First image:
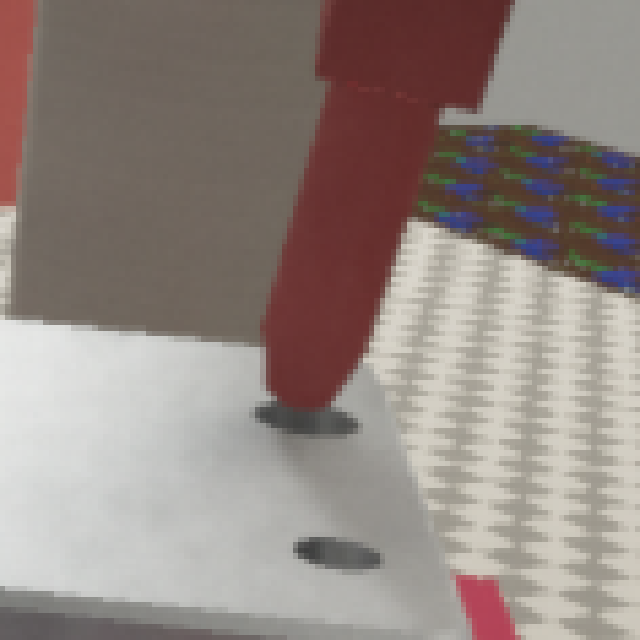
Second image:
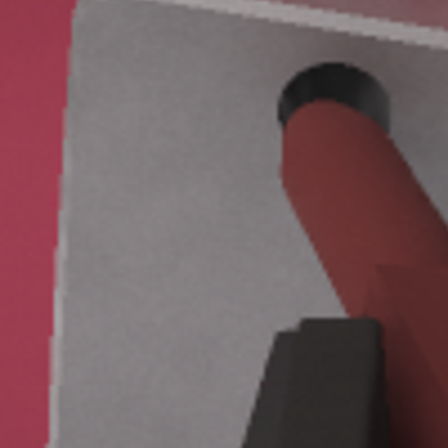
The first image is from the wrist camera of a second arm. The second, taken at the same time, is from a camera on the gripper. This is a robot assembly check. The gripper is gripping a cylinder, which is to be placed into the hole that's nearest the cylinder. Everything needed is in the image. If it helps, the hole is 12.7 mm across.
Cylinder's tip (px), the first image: x=299, y=387
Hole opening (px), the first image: x=306, y=418
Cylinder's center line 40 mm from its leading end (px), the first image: x=387, y=89
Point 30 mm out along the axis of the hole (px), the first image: x=341, y=165
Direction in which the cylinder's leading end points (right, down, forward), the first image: [-0.16, 0.80, 0.58]
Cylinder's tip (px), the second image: x=321, y=136
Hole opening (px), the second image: x=334, y=114
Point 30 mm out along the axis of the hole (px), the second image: x=307, y=263
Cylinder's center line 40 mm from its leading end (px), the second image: x=432, y=329
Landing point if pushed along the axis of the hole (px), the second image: x=323, y=121
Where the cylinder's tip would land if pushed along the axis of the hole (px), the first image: x=295, y=414
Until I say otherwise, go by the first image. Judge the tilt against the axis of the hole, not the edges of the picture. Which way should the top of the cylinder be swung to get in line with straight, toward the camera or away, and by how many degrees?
Away from the camera, 19°
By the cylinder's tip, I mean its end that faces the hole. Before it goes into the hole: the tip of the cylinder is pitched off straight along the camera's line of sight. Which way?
Away from the lens
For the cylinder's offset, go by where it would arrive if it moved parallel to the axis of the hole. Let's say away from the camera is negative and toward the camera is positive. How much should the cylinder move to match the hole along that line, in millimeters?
+0.9 mm
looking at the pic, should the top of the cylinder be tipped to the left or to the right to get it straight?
left
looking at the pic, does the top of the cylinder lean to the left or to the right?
right
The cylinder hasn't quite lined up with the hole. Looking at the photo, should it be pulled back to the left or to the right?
It should be pulled back to the right.
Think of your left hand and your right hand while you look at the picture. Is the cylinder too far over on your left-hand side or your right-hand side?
It's too far over on the left-hand side.
